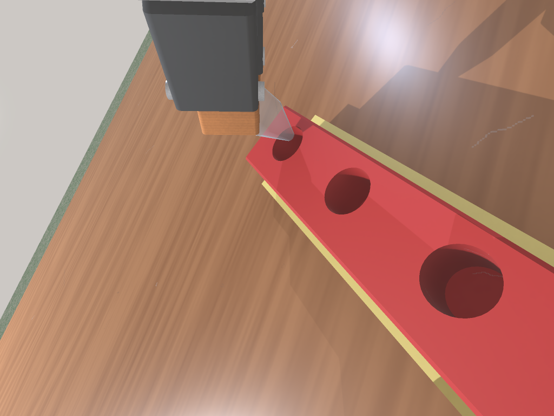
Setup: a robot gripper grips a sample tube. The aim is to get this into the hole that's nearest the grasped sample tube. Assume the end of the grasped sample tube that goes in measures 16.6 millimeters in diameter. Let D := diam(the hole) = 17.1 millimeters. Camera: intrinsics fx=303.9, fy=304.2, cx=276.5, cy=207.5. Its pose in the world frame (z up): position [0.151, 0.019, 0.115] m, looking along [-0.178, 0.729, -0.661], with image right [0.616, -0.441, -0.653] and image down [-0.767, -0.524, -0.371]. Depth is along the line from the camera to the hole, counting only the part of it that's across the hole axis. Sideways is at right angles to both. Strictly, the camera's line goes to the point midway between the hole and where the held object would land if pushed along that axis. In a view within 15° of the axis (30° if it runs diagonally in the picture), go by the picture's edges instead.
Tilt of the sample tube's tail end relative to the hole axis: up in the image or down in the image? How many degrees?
1 degree down
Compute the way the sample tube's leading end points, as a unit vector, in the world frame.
[0.02, -0.03, -1.00]
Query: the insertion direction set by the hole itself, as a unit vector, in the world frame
[0.00, 0.00, -1.00]
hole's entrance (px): (286, 143)
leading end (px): (290, 136)
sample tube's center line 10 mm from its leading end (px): (274, 124)
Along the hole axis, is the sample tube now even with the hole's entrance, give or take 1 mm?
yes
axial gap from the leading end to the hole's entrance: 0 mm
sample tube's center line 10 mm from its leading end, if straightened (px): (275, 123)
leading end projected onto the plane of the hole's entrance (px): (290, 137)
